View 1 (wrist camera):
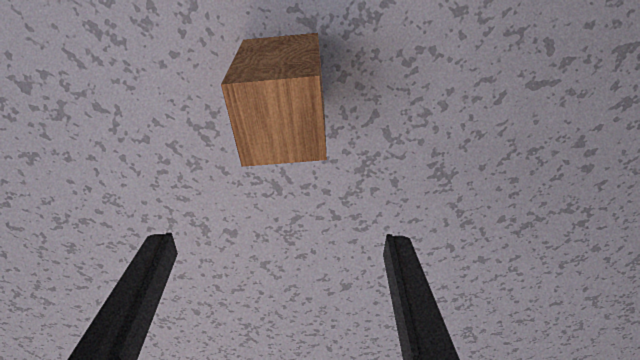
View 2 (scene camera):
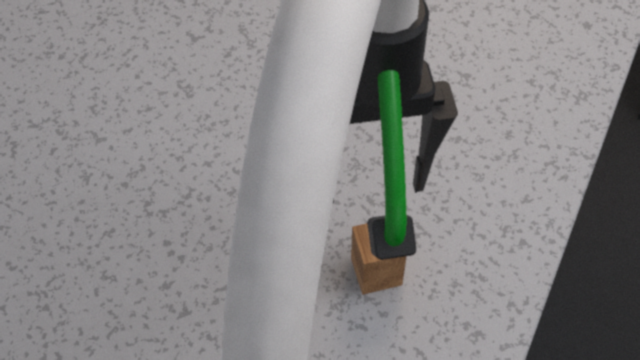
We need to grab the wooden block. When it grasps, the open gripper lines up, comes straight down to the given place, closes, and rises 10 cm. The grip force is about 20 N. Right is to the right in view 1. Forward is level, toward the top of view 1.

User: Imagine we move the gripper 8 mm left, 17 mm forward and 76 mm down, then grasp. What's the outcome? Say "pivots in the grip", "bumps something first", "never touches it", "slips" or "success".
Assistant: success

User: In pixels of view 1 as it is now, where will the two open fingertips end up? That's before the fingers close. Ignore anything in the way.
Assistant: (197, 97) and (347, 100)

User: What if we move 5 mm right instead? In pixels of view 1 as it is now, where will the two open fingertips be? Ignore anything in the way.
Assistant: (191, 242) and (400, 244)

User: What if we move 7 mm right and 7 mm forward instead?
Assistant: (191, 226) and (407, 227)

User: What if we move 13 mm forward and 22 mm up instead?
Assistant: (140, 268) and (401, 270)
